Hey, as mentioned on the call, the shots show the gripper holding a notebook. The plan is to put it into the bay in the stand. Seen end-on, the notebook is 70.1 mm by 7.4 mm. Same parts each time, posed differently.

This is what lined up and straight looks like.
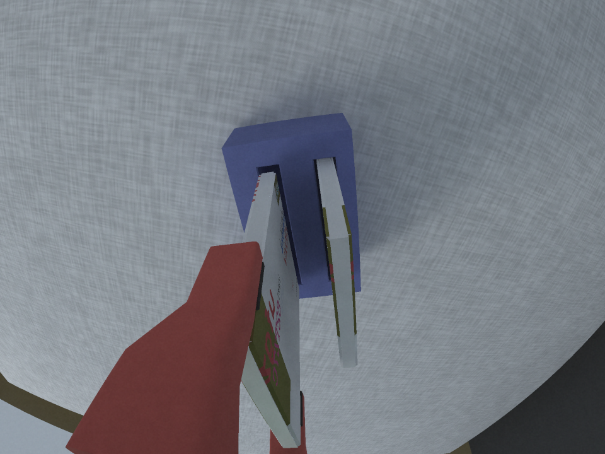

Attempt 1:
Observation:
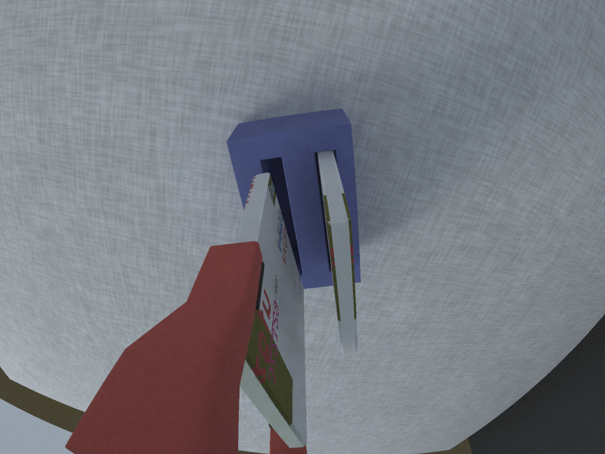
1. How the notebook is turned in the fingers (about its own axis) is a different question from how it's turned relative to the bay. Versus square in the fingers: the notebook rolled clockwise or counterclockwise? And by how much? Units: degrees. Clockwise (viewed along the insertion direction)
Counterclockwise, 4°
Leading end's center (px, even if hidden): [281, 237]
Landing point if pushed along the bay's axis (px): [282, 224]
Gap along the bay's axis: 11.6 mm

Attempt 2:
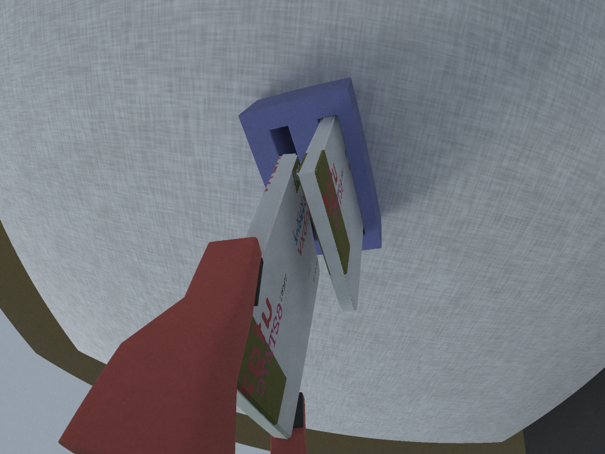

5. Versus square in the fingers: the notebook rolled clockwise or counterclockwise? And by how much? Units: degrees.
0°
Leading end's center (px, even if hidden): [303, 219]
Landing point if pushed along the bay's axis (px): [313, 187]
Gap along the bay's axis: 31.5 mm

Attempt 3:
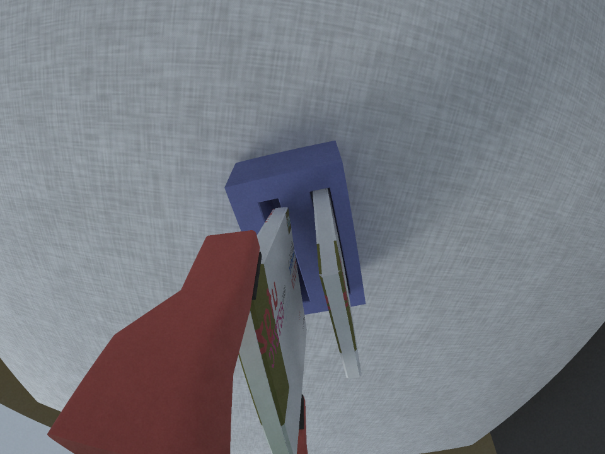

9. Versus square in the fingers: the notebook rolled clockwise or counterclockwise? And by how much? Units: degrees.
0°
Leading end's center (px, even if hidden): [291, 273]
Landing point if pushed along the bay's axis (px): [291, 259]
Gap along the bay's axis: 11.1 mm

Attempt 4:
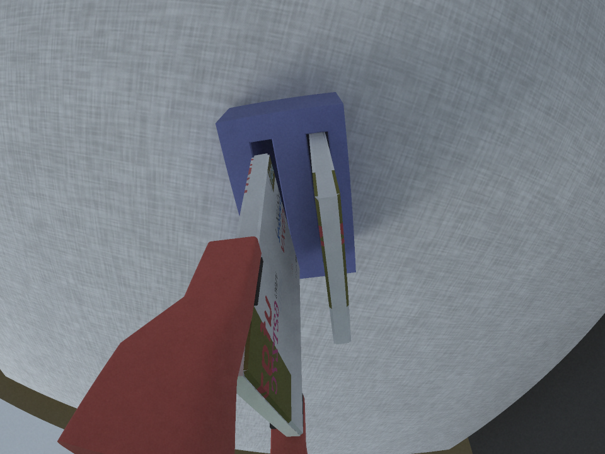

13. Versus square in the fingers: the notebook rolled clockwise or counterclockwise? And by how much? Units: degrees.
Counterclockwise, 2°
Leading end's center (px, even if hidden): [278, 218]
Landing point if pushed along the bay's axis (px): [279, 207]
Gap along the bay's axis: 11.1 mm

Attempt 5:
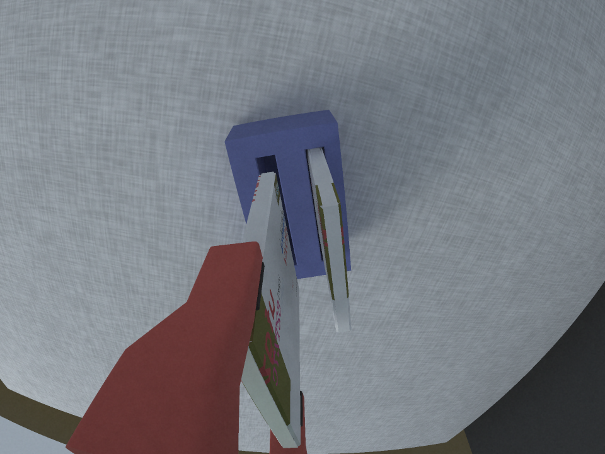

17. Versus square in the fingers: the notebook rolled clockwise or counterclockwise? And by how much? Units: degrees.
0°
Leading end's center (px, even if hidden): [281, 237]
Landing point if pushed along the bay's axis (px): [281, 212]
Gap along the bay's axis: 25.4 mm

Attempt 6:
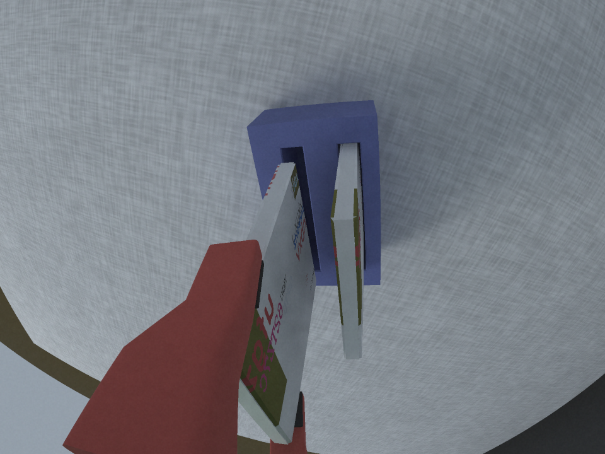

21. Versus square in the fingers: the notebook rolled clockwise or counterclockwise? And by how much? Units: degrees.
0°
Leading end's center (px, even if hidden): [300, 228]
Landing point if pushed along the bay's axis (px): [302, 218]
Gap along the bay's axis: 9.4 mm

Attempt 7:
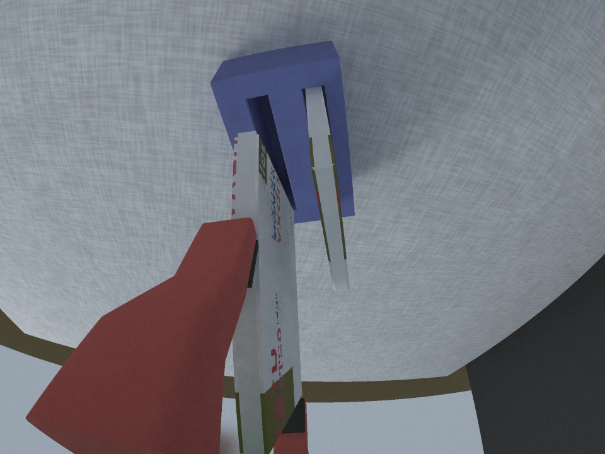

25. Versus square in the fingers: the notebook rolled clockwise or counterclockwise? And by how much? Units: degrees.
Clockwise, 1°
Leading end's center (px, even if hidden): [271, 180]
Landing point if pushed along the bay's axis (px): [275, 131]
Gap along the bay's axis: 37.2 mm
